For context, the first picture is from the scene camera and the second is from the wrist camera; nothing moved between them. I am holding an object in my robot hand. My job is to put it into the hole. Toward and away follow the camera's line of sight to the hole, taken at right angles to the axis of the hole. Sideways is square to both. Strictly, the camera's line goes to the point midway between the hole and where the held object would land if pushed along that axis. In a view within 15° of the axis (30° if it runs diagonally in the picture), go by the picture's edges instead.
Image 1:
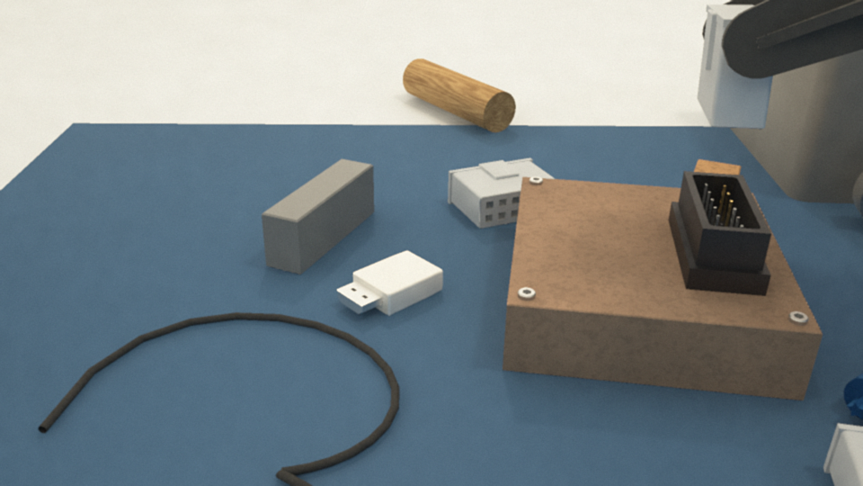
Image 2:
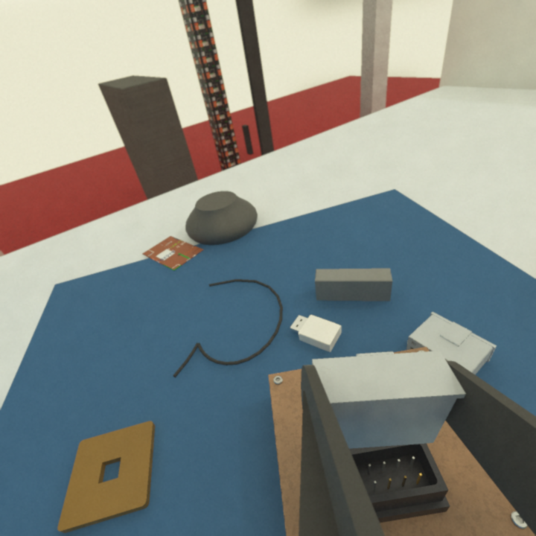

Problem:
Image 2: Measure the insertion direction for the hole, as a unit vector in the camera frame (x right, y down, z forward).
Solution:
[0.15, 0.77, 0.61]
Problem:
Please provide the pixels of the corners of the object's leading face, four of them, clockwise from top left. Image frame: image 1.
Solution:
[696, 98], [743, 100], [765, 129], [710, 127]
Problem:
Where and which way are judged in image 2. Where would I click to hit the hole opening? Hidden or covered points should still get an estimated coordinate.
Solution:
[380, 470]
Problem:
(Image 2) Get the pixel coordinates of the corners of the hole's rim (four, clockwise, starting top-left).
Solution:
[326, 458], [420, 442], [439, 484], [336, 501]
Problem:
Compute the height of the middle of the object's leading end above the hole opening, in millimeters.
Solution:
30
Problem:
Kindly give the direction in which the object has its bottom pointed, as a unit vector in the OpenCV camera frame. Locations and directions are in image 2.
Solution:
[0.06, 0.81, 0.59]
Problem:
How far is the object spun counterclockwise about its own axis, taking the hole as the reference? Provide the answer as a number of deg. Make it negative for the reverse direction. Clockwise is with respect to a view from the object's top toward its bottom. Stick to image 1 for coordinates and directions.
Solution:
-3
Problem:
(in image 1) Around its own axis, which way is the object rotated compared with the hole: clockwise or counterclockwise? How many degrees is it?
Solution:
3 deg clockwise
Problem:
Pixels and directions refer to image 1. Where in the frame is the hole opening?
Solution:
[724, 199]
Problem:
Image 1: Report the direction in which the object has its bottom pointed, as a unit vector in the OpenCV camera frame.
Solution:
[0.00, 0.93, 0.37]
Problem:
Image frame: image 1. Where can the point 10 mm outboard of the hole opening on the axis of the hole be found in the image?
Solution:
[730, 170]
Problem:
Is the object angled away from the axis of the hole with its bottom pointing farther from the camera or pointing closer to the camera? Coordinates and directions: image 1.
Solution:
Closer
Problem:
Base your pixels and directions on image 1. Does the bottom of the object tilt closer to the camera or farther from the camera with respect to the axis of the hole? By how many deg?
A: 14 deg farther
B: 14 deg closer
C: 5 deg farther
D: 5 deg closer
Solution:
D
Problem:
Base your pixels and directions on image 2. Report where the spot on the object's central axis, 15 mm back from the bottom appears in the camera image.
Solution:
[377, 401]
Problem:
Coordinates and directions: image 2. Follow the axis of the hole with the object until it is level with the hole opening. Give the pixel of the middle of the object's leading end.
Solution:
[367, 459]
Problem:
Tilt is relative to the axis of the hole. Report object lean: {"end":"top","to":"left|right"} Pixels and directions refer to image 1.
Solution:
{"end":"top","to":"left"}
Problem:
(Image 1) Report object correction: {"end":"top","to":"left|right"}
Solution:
{"end":"top","to":"right"}
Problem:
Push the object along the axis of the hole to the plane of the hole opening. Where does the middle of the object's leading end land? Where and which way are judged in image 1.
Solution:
[710, 203]
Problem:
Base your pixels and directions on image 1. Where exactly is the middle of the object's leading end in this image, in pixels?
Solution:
[728, 112]
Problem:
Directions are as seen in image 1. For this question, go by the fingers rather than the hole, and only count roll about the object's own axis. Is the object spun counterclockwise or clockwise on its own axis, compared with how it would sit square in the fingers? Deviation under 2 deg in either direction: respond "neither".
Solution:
neither
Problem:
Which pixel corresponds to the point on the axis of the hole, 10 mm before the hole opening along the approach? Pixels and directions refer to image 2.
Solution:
[381, 460]
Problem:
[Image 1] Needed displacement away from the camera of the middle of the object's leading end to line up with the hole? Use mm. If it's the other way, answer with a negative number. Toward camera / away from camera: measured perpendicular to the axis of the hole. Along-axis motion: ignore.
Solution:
4
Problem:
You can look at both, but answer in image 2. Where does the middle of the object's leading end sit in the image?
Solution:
[370, 425]
